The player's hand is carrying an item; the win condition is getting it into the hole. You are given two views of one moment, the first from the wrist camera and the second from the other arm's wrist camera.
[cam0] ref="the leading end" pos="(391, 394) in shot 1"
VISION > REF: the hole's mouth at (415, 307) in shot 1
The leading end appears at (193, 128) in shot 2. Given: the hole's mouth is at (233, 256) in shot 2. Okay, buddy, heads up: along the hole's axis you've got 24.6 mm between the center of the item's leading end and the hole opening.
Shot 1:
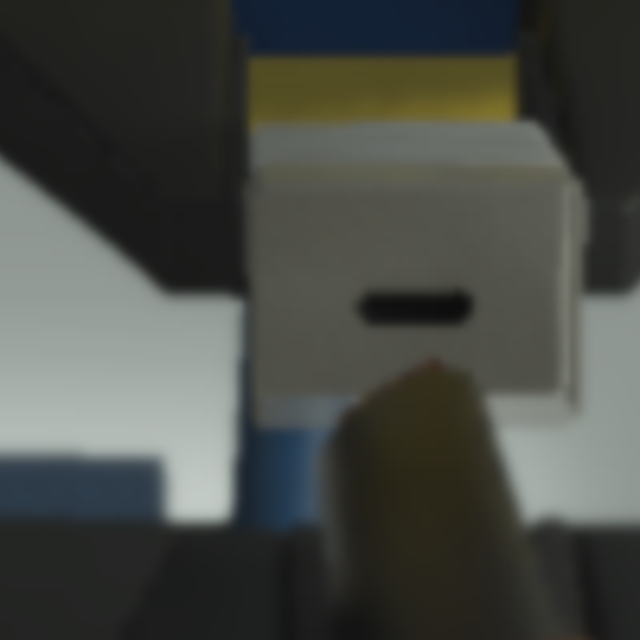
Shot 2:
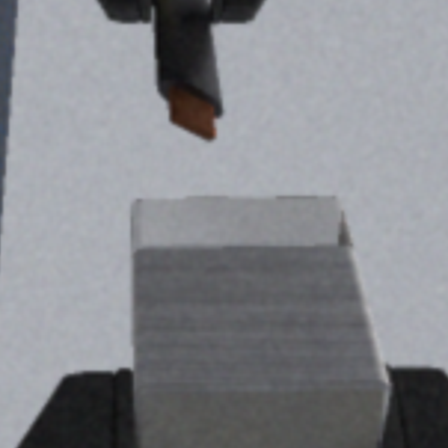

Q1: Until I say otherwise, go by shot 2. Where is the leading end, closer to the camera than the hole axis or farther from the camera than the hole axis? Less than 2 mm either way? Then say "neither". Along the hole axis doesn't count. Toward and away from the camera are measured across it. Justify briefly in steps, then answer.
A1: Shot 2: leading end at (193, 128), hole at (233, 256)
Shot 1: leading end at (391, 394), hole at (415, 307)
Let g be the gap along the axis, d the offset away from shot 2's camera, and s the offset to the right in shot 2
s ≈ -2.8 mm
In shot 2 it looks 15.6 mm out along the axis: 0.65 g - 0.76 d - 0.01 s = 15.6
In shot 1 it looks 4.1 mm out along the axis: 0.23 g - 0.91 d + 0.36 s = 4.1
Solving: g = 24.7 mm, d = 0.6 mm
Answer: neither
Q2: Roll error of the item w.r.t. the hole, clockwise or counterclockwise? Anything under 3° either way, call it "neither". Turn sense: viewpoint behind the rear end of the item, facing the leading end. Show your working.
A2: Across its leading end, its midline runs from (170, 117) to (215, 139)
Matched to the hole, that would run from (166, 129) to (219, 128)
So it's rolled about 31° counterclockwise
Answer: Counterclockwise
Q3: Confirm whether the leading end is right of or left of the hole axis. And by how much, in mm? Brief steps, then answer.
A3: Leading end at (193, 128), hole at (233, 256)
Gap along the axis ≈ 24.6 mm
Pushed straight in, it lands at (206, 263)
Its miss has a component of 27.7 px left
Scale that way ≈ 9.78 px/mm
Offset = 27.7 / 9.78 = 2.8 mm
Answer: 2.8 mm left
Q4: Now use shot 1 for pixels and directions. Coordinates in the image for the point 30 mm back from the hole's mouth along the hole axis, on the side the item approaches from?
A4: (451, 438)
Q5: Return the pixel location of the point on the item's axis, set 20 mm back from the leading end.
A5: (413, 507)
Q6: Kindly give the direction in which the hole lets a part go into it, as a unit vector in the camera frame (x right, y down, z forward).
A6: [0.04, -0.18, 0.98]
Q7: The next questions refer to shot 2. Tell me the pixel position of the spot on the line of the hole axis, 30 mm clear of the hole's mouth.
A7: (213, 97)
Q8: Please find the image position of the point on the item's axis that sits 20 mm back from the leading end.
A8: (184, 44)
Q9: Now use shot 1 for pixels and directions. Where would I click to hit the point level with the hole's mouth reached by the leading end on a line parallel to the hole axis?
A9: (371, 293)
